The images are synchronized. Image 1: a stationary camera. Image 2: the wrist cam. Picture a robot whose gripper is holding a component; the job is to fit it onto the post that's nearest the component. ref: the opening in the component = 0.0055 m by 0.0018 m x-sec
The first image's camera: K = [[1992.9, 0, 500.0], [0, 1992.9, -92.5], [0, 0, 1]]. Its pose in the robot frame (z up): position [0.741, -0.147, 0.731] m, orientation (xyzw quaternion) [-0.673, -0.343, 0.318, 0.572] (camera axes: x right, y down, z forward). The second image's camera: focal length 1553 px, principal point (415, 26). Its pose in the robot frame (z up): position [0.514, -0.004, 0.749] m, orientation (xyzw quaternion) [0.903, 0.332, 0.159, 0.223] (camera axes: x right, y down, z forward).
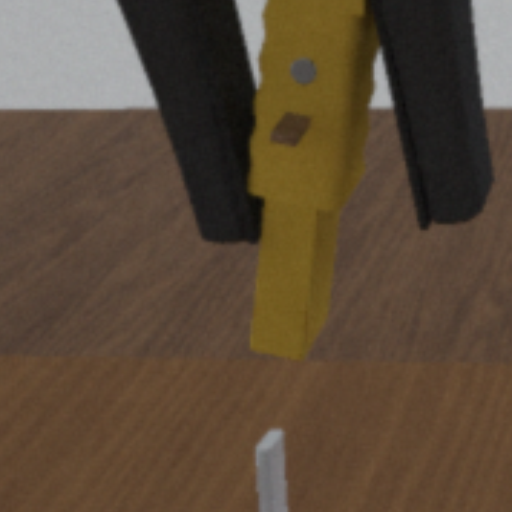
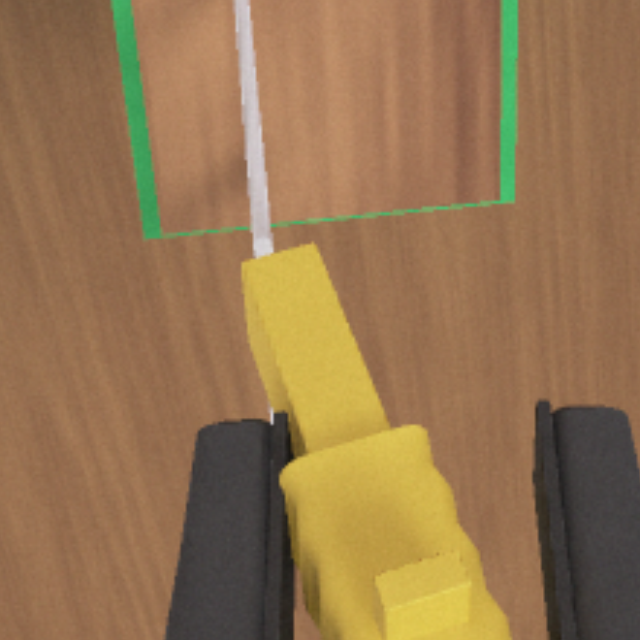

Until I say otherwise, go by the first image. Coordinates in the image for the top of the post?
(269, 439)

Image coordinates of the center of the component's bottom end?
(289, 334)

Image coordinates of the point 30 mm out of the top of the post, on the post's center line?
(253, 147)

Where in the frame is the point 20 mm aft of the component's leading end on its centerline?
(308, 158)

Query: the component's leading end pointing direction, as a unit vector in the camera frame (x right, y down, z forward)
[-0.13, 0.93, 0.33]

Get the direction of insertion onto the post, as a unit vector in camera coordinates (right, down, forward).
[0.04, 0.99, 0.14]

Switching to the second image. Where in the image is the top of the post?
(264, 262)

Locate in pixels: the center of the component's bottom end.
(280, 291)

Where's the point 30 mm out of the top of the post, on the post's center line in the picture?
(290, 562)

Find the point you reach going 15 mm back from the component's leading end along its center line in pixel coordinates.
(342, 456)

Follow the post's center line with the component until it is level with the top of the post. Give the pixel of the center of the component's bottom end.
(273, 214)

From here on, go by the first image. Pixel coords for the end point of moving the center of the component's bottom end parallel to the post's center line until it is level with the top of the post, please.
(293, 421)

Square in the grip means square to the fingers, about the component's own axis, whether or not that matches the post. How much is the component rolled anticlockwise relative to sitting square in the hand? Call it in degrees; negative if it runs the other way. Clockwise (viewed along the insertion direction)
-2

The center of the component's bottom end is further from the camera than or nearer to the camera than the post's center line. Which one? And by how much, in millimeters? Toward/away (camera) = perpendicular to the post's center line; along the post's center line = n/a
4 mm further

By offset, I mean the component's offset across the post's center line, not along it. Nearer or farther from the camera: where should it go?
nearer

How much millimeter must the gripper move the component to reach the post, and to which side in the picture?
3 mm to the left

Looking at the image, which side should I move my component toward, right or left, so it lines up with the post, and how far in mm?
Left, 3 mm

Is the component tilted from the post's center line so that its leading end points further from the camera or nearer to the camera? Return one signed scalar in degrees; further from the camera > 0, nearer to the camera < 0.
+13

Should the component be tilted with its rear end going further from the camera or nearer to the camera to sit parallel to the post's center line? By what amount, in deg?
13° further

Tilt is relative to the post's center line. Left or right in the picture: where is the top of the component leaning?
Right
